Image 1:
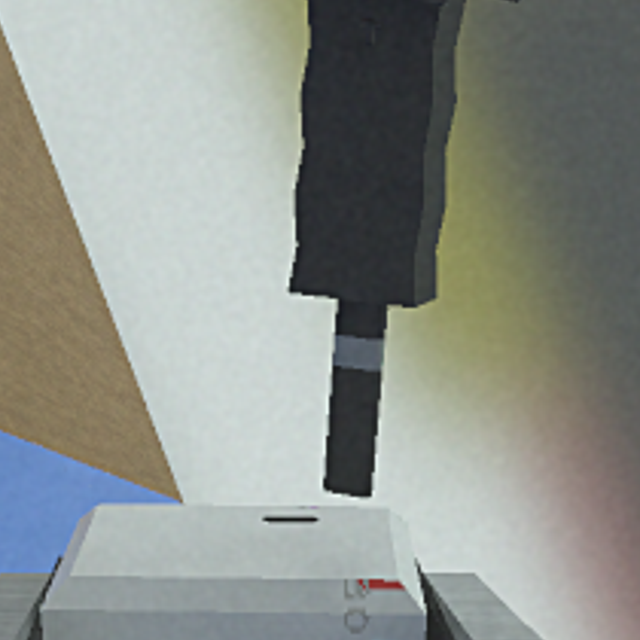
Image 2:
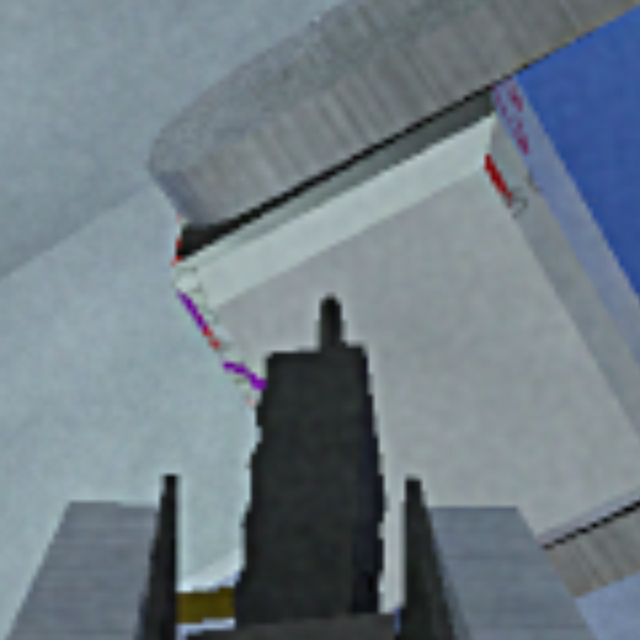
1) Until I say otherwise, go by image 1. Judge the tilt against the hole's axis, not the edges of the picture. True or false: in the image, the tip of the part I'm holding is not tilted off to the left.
False

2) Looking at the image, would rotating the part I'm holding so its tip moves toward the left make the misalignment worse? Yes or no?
Yes

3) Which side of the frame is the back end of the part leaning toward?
Right

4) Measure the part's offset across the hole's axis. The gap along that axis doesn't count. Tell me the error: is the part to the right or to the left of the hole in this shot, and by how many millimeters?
To the right, 4.3 millimeters

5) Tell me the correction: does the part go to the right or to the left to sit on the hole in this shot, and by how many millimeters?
To the left, 4.3 millimeters

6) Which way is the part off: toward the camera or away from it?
Toward the camera, 2.5 mm.

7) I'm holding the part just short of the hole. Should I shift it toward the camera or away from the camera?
I should shift it away from the camera.

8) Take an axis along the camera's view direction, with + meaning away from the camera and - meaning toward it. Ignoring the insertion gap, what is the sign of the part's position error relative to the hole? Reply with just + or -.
-
